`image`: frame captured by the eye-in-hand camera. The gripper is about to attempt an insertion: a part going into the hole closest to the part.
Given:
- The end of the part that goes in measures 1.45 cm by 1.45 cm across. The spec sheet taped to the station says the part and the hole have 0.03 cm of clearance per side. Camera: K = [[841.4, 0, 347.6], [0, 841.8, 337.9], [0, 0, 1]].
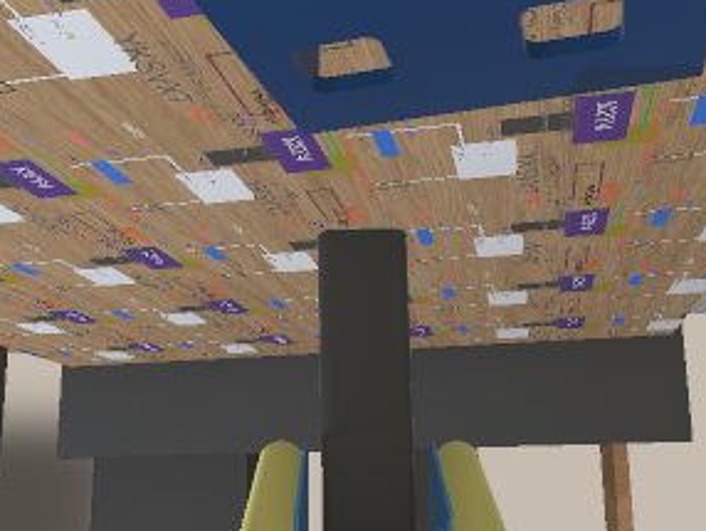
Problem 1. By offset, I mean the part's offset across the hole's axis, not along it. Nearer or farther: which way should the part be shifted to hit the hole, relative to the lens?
Nearer
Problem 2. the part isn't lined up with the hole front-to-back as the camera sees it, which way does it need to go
forward, toward the camera
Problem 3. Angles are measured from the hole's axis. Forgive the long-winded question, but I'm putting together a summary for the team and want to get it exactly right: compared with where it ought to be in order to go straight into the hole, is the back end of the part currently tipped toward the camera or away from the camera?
Away
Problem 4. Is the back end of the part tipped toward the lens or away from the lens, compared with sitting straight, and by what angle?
Away from the lens, 2°
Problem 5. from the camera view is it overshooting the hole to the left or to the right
to the right
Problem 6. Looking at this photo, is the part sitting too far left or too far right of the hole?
It's sitting too far right.
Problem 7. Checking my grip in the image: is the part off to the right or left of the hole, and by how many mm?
Right, 2.4 mm
